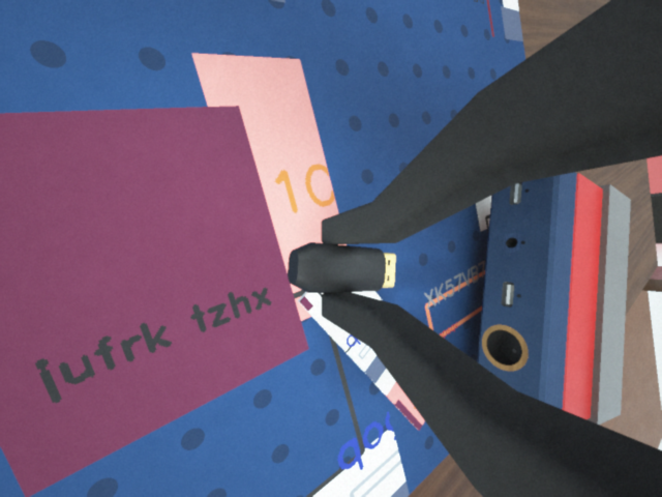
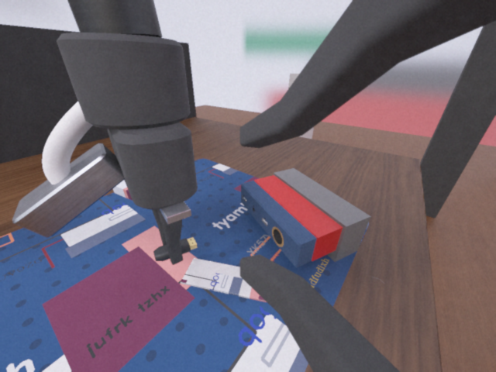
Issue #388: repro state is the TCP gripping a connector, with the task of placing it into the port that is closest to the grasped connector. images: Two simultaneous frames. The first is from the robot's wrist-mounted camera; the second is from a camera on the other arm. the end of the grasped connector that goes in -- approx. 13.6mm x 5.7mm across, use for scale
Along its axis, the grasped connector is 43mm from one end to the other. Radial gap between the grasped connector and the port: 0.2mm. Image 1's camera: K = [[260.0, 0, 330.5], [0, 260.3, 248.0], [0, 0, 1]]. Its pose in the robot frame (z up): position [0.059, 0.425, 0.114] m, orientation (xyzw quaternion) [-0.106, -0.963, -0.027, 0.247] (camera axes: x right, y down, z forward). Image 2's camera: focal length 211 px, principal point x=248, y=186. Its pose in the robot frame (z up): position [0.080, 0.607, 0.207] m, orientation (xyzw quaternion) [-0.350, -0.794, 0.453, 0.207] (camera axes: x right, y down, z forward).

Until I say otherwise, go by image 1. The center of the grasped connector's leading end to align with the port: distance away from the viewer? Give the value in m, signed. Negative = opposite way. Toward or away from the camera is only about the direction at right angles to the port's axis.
0.0001
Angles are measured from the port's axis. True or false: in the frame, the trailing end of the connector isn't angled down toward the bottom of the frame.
False
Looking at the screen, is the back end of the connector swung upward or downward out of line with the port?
downward
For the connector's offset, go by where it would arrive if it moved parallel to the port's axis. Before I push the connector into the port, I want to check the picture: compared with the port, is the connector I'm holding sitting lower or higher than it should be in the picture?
higher
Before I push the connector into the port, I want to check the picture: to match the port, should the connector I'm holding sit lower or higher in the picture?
lower
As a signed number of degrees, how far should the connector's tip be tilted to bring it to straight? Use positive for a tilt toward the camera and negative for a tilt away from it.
+4°
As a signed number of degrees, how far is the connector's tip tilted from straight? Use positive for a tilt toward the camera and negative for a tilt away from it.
-4°
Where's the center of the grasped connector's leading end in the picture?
x=390, y=270
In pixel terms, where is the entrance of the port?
x=507, y=294
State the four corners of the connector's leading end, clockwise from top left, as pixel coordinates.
x=386, y=253, x=396, y=253, x=394, y=288, x=384, y=286
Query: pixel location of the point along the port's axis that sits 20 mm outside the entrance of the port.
x=487, y=291
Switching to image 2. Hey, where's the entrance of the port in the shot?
x=264, y=222
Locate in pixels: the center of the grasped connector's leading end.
x=195, y=242
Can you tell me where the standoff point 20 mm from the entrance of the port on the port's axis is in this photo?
x=250, y=226
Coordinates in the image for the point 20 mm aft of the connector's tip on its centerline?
x=177, y=248
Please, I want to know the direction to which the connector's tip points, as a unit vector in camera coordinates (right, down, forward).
[0.85, -0.20, 0.49]
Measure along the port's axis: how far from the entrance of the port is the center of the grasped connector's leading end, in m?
0.0880 m
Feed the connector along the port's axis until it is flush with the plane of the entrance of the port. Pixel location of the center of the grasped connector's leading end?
x=262, y=220
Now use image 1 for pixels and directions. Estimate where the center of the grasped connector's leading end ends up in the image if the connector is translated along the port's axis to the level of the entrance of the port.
x=508, y=286
